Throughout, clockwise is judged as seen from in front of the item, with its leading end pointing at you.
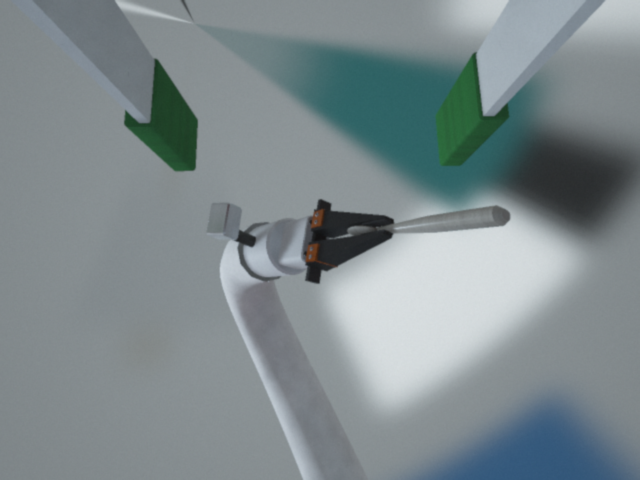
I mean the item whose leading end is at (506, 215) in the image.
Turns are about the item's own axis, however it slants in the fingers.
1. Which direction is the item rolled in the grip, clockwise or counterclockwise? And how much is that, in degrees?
clockwise, 5 deg

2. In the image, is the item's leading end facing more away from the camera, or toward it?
toward

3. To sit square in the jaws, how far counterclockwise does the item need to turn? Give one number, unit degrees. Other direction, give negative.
5
